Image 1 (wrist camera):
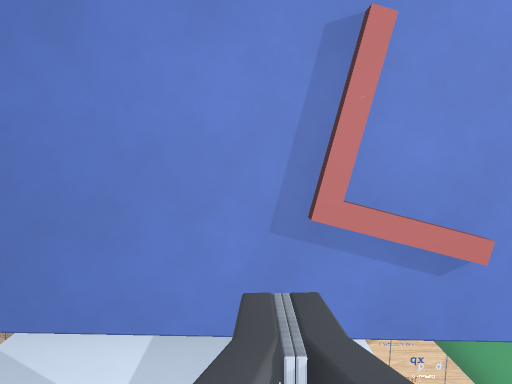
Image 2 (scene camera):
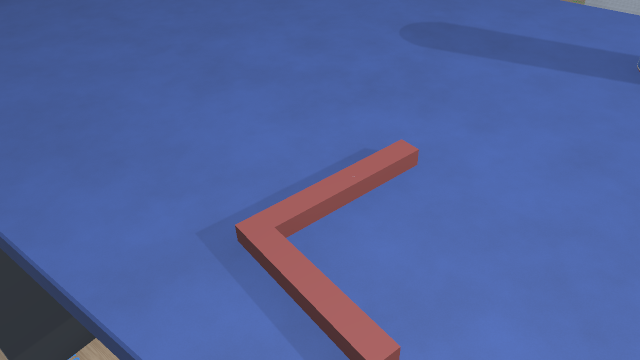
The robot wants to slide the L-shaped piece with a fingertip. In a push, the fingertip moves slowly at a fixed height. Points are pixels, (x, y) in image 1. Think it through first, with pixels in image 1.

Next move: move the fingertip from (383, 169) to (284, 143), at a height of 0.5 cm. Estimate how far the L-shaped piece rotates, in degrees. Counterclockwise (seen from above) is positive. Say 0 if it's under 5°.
Center of mass: (377, 168)
The line of the push goes through the center of mass.
That leaves almost no lever to turn it.
Answer: 0
